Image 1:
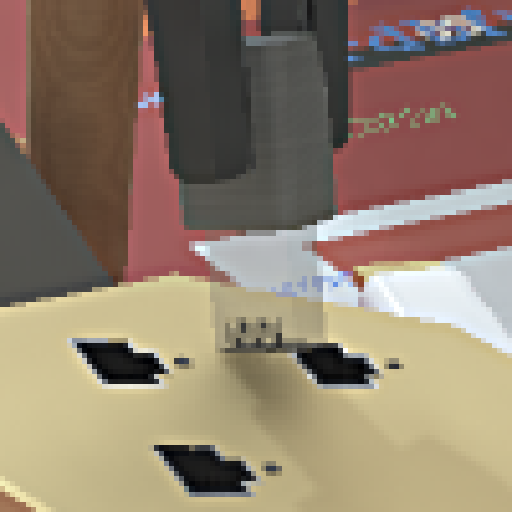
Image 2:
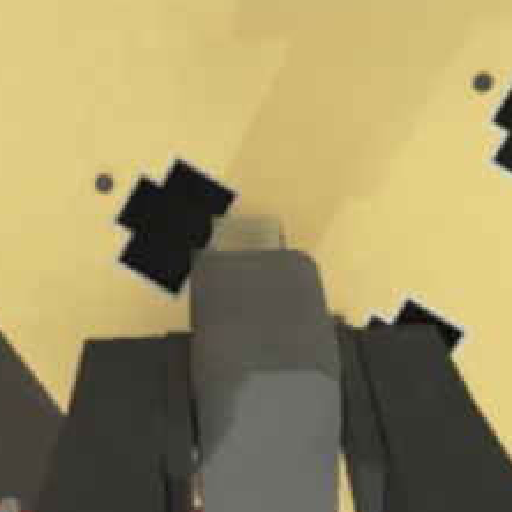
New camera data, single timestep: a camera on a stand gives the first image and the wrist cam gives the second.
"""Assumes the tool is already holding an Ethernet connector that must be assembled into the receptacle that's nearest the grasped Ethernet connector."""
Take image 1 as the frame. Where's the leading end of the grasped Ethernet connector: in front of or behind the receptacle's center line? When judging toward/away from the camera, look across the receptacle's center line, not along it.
in front
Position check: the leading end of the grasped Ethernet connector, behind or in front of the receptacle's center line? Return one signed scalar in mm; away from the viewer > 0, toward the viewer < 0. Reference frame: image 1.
-3.8
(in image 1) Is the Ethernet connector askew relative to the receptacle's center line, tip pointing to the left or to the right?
right
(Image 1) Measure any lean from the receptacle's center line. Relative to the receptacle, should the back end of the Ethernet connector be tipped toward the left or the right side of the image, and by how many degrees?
Toward the right side, 17 degrees
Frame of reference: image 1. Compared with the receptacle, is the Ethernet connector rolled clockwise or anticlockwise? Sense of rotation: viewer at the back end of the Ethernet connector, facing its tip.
anticlockwise
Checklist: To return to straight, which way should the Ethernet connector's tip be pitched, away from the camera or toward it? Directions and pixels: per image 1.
The tip should be pitched 13° away from the camera.
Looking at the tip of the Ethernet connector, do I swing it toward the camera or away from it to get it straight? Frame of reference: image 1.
Away
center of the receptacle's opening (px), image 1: (329, 365)
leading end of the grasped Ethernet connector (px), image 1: (271, 348)
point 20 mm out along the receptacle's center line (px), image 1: (361, 213)
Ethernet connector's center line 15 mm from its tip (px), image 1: (260, 224)
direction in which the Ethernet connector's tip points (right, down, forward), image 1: [0.08, 0.98, 0.20]
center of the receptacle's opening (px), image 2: (177, 227)
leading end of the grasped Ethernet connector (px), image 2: (247, 268)
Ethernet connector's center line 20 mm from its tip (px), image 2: (258, 359)
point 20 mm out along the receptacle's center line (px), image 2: (182, 231)
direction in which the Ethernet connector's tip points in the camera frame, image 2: [-0.02, -0.49, 0.87]
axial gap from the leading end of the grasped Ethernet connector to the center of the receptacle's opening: 2.2 mm
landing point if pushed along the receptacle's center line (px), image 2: (245, 267)
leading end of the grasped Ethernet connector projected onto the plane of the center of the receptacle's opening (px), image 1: (268, 365)
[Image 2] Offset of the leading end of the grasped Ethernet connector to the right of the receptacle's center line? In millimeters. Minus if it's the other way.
7.1
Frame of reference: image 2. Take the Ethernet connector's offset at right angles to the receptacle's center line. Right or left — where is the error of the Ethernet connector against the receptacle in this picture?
Right
